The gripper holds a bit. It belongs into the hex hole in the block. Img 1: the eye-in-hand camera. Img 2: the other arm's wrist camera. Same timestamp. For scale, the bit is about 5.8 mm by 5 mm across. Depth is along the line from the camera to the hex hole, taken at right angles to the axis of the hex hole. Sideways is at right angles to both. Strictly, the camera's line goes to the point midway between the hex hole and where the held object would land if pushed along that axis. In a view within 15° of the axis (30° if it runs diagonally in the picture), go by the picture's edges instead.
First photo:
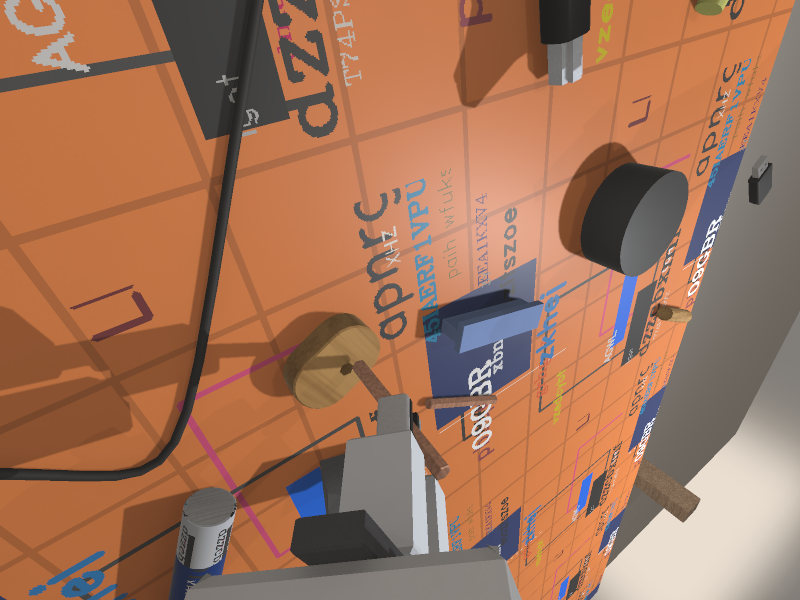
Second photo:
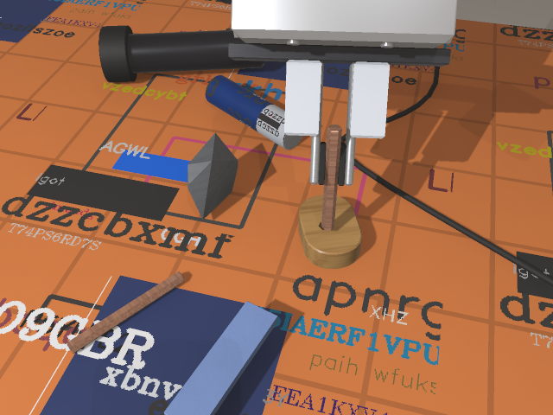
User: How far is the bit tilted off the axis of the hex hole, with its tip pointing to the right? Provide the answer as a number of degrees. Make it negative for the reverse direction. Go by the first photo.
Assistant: 2
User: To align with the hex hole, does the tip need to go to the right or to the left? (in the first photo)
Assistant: Left
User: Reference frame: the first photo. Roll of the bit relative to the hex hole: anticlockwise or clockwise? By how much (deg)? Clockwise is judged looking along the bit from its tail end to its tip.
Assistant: Clockwise, 13°
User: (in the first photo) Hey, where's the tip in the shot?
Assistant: [358, 365]
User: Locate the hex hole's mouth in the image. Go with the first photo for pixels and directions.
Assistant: [346, 369]
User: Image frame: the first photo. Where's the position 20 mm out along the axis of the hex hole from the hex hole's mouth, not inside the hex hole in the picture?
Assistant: [372, 400]
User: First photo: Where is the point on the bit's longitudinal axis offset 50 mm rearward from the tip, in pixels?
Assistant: [433, 461]
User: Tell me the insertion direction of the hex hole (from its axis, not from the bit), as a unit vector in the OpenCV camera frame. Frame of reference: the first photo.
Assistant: [-0.55, -0.42, 0.72]
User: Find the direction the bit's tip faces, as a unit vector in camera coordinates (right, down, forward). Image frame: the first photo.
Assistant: [-0.51, -0.45, 0.73]
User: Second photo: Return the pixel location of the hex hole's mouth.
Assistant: [324, 225]
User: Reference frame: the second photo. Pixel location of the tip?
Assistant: [327, 227]
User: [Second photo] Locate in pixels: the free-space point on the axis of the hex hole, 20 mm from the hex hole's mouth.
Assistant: [326, 194]
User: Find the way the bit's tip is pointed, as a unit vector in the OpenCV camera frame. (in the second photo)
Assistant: [0.01, 0.73, 0.68]
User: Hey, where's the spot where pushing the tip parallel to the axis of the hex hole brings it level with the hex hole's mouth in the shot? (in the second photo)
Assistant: [327, 232]
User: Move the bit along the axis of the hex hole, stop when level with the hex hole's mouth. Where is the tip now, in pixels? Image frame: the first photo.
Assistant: [354, 360]
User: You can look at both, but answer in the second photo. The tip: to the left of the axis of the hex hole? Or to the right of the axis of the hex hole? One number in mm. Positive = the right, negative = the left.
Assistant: 1.4
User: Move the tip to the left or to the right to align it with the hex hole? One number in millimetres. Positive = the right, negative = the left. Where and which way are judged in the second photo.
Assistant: -1.4
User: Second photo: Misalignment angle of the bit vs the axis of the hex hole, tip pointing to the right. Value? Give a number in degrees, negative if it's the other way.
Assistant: 0
